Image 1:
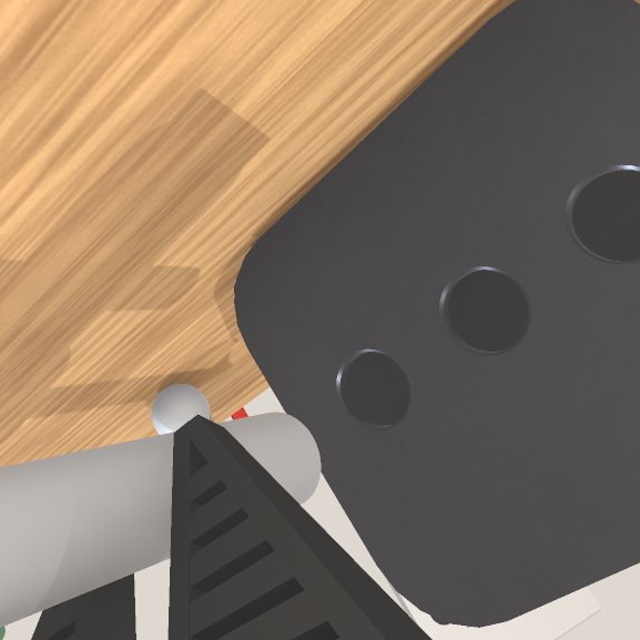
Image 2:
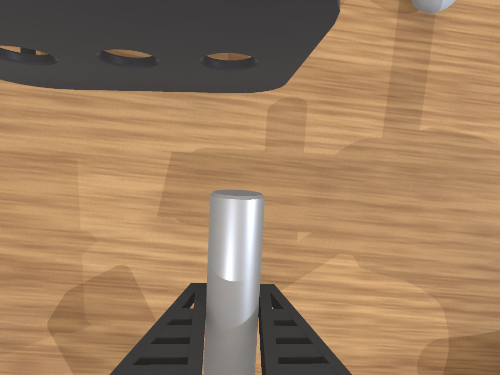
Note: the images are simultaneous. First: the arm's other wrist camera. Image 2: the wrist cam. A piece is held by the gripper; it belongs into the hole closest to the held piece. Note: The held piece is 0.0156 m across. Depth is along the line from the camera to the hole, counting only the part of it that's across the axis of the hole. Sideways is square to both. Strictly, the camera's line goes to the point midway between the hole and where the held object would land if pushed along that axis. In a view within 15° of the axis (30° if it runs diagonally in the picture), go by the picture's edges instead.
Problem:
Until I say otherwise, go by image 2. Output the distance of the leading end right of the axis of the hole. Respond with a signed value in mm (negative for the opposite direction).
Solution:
+2.5
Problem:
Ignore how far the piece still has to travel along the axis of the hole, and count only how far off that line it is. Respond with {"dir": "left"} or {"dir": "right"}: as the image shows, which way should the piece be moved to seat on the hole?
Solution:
{"dir": "left"}
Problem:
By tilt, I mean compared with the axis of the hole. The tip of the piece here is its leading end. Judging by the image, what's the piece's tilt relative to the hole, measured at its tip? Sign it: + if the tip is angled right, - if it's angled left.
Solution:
2°
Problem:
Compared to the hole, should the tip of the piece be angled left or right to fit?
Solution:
Left.
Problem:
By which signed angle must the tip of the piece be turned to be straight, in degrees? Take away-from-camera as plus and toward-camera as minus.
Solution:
+2°
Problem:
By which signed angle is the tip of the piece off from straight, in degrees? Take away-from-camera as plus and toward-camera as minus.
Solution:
-2°
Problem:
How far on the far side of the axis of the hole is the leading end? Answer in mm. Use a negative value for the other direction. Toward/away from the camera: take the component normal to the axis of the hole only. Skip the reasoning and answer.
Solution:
-5.8
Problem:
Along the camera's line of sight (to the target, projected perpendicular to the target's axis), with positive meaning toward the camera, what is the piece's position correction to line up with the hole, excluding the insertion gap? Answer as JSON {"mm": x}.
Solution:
{"mm": -5.8}
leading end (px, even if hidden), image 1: (282, 458)
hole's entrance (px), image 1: (372, 389)
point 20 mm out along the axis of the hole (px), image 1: (325, 404)
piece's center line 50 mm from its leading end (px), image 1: (51, 528)
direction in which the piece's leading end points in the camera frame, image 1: [0.63, 0.07, 0.78]
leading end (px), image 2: (237, 192)
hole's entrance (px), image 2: (229, 62)
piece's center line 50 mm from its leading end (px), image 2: (230, 356)
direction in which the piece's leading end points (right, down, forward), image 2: [0.05, -0.99, -0.11]
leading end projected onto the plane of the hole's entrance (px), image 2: (237, 56)
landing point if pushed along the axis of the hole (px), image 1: (380, 420)
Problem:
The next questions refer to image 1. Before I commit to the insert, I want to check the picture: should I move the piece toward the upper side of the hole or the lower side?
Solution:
Move it toward the upper side in the picture.
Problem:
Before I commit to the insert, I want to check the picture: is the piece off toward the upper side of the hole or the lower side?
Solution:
It's off toward the lower side in the picture.
